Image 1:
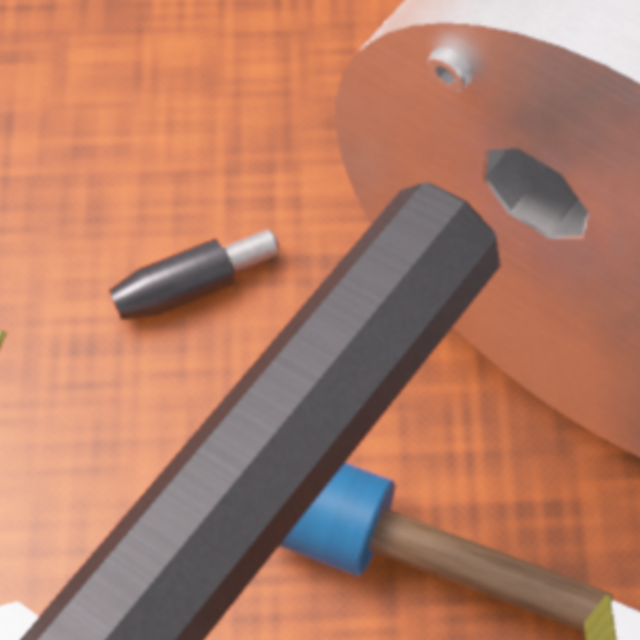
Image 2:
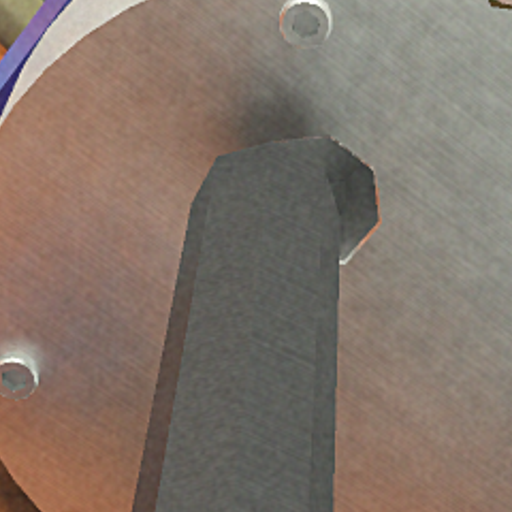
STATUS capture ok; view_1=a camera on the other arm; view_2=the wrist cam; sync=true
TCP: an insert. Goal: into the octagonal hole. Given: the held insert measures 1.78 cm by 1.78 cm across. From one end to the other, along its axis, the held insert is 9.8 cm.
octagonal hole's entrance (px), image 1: (534, 194)
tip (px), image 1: (454, 223)
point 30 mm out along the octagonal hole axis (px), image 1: (421, 335)
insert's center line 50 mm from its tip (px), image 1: (250, 472)
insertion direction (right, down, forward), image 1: [0.58, -0.73, 0.37]
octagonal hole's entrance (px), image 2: (309, 203)
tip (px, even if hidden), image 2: (266, 207)
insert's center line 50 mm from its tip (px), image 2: (245, 402)
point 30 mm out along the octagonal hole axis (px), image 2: (303, 304)
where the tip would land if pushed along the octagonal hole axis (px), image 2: (270, 172)
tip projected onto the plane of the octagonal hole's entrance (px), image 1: (497, 171)
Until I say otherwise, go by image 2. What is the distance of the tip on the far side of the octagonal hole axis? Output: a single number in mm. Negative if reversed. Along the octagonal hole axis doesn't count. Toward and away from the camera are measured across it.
-4.1
